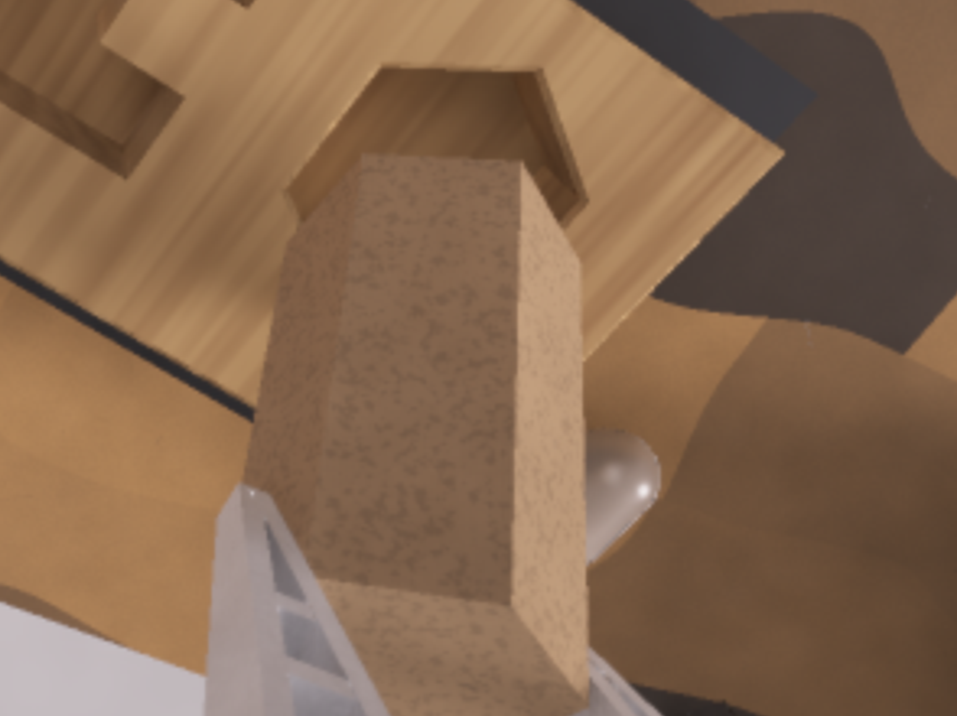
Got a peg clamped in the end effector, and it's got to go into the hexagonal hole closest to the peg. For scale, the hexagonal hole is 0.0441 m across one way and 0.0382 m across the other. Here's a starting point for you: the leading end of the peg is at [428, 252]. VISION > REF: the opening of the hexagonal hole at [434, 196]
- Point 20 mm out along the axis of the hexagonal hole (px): [471, 246]
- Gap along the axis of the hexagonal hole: 12 mm
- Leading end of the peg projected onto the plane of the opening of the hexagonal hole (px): [407, 221]
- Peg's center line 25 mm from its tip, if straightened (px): [478, 327]
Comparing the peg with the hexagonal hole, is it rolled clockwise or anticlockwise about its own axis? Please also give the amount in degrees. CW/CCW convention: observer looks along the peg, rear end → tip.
Anticlockwise, 7.2°
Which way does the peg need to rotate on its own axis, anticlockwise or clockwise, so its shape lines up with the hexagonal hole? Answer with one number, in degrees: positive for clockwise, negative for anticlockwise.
7.2
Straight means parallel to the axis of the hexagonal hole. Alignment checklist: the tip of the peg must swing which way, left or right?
left
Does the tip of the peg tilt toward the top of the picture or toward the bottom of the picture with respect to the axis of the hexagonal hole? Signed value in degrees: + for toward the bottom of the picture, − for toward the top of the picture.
-21.5
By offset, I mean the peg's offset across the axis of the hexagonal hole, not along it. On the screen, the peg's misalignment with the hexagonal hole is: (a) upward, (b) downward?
(b) downward
